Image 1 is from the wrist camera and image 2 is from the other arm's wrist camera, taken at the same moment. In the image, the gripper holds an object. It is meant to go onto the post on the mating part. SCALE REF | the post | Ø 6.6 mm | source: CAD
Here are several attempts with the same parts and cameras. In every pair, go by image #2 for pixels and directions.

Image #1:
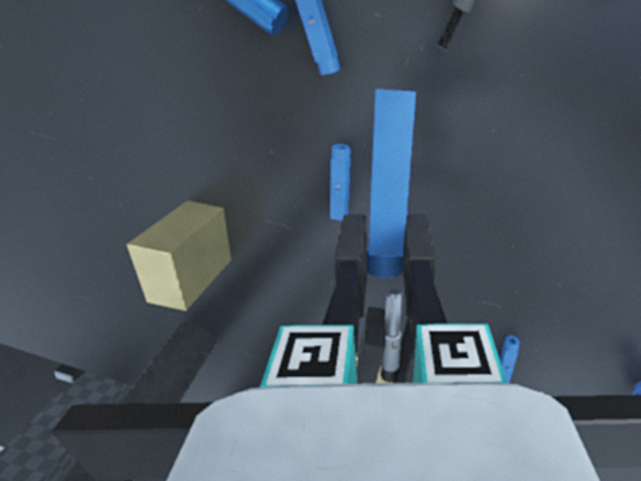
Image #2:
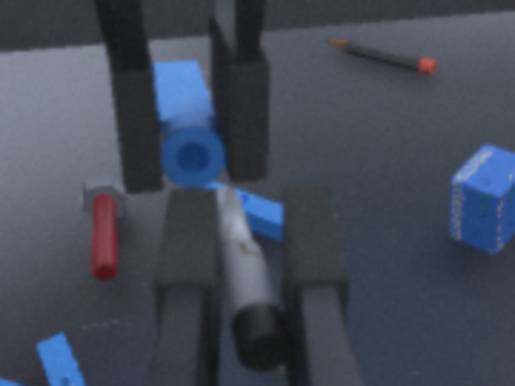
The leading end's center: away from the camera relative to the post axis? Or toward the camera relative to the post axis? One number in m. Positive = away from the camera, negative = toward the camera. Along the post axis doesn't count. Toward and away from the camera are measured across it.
-0.004

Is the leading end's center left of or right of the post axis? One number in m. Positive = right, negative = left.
-0.004

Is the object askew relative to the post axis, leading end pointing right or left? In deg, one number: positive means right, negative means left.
0

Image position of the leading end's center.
[193, 157]

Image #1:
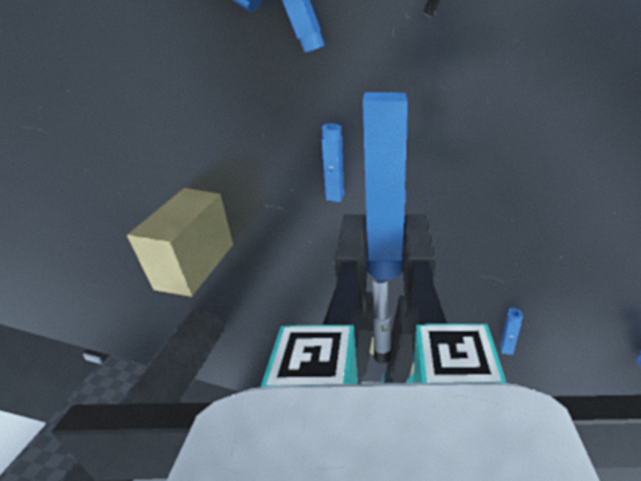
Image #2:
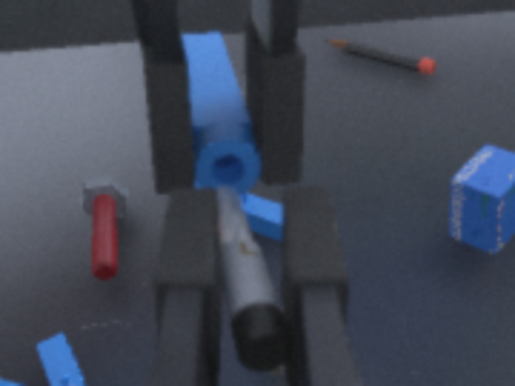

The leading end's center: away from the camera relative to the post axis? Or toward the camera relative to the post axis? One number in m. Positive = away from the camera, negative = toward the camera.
-0.003

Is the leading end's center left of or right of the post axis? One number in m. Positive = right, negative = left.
0.003

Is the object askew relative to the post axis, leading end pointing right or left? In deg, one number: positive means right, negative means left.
-1

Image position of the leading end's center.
[228, 169]

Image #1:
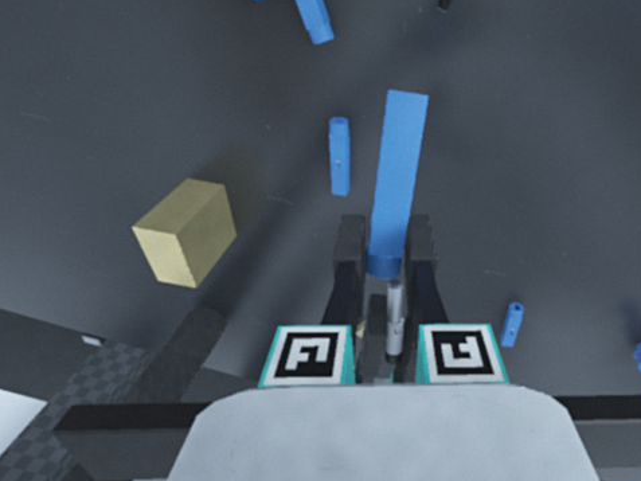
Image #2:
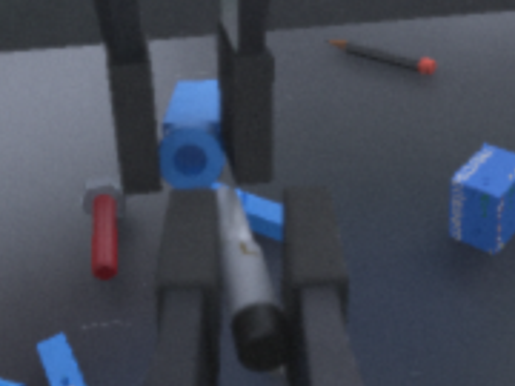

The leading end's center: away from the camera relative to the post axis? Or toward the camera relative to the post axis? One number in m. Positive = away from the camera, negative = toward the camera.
-0.005

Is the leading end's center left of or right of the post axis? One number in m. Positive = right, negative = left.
-0.005

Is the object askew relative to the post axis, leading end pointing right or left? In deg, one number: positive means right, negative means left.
-5

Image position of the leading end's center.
[190, 160]

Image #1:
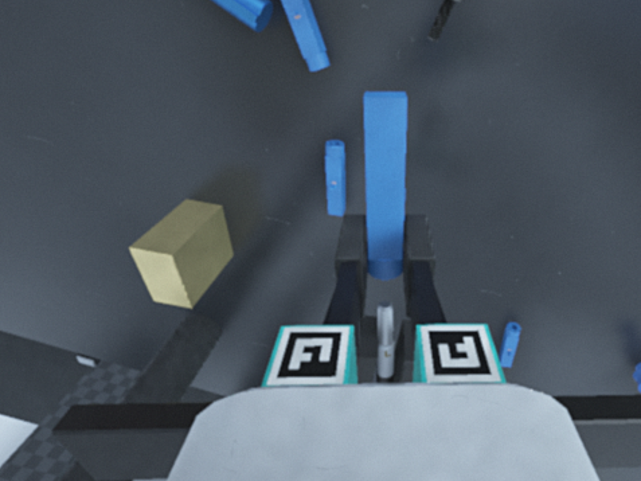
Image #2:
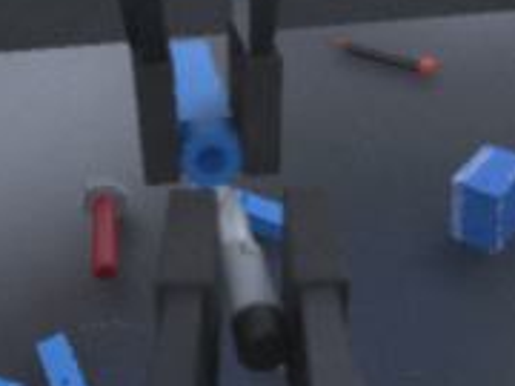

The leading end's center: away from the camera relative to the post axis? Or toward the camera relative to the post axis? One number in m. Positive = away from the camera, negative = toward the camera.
0.000

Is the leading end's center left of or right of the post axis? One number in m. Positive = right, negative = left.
0.000

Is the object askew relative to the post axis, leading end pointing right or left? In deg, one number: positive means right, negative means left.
0

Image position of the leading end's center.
[211, 160]

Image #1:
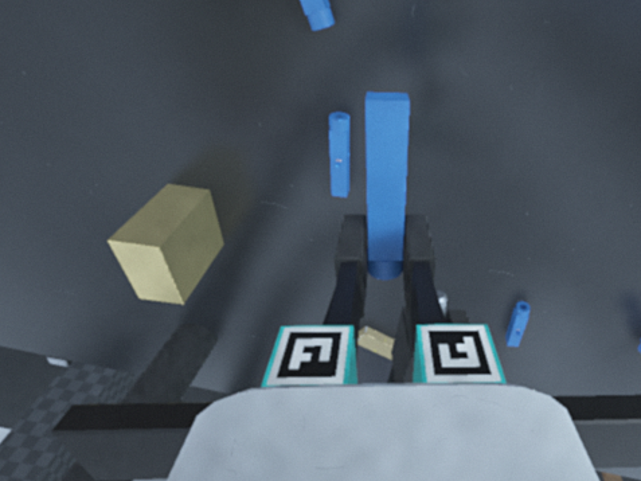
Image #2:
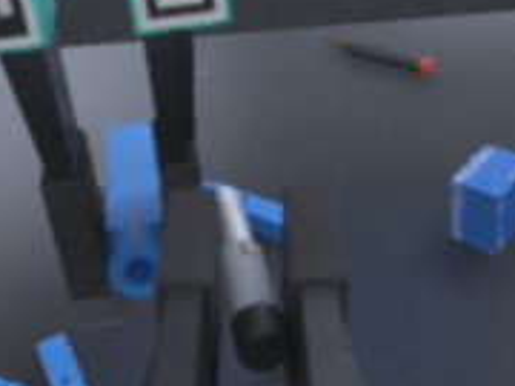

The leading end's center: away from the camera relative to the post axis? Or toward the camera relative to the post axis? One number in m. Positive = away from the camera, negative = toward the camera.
0.015

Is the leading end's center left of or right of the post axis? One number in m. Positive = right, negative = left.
-0.019

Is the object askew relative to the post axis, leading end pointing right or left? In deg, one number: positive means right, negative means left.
-1

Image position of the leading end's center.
[140, 271]
